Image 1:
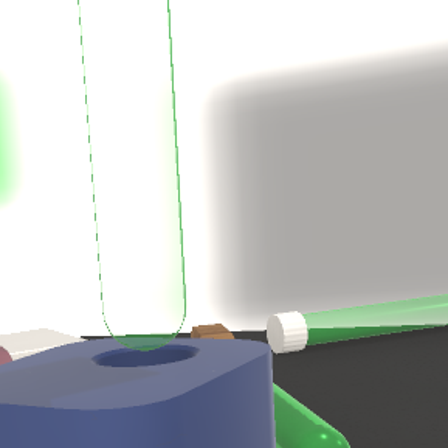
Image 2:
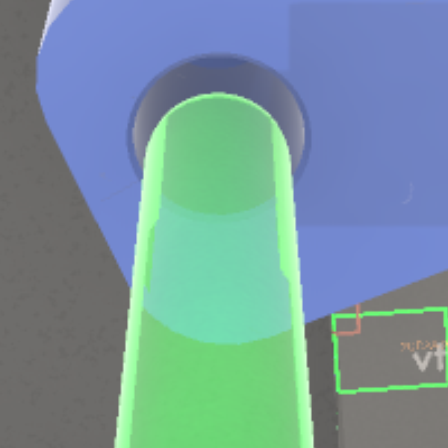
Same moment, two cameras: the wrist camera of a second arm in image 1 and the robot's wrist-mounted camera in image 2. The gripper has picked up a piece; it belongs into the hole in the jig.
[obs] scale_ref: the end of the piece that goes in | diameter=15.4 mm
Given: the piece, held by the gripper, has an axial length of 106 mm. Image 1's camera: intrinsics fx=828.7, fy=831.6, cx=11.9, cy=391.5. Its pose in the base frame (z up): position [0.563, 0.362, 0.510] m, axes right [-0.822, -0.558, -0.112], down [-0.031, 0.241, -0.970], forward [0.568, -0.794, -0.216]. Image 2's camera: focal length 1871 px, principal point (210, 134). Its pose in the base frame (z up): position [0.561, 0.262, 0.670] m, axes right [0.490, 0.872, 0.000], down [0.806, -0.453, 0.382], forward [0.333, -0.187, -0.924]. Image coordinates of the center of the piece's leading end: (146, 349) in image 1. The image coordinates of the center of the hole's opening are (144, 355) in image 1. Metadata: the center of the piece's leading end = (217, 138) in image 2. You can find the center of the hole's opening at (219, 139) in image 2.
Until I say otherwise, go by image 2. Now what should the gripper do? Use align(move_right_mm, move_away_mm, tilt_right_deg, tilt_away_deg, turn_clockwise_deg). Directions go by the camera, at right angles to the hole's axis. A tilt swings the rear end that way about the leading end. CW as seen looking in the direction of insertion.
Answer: align(0.1, 0.6, 0, 0, 0)
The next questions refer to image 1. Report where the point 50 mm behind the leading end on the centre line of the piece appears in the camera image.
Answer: (127, 62)
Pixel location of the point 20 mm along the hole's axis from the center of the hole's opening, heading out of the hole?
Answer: (136, 246)
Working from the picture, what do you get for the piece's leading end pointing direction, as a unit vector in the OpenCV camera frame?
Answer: [0.10, 0.97, 0.22]
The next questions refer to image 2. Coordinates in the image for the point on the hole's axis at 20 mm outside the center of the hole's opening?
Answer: (219, 216)
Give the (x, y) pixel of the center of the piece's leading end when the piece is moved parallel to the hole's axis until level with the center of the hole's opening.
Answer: (217, 134)
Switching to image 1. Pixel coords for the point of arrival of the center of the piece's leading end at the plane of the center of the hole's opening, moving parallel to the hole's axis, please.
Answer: (147, 355)
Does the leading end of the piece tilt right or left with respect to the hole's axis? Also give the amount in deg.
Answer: Left, 1 degree
